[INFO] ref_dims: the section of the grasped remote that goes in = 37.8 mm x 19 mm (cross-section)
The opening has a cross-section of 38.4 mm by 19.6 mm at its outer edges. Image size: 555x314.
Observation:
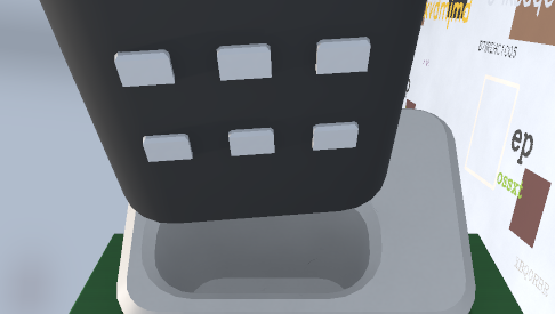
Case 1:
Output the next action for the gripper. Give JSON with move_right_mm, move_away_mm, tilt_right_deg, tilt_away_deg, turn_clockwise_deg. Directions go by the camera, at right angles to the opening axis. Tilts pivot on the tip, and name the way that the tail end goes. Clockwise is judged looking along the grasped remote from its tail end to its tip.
{"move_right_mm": 0.0, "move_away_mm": 0.0, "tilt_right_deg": 0, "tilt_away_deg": 0, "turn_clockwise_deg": 5}
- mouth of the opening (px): (261, 238)
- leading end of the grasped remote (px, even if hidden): (254, 162)
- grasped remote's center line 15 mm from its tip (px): (248, 89)
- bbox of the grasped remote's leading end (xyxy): [126, 109, 382, 221]
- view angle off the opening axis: 29.8°
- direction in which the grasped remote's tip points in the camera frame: [-0.01, 0.44, 0.90]
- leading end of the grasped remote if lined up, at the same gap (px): (254, 162)
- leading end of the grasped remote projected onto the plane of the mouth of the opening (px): (262, 238)
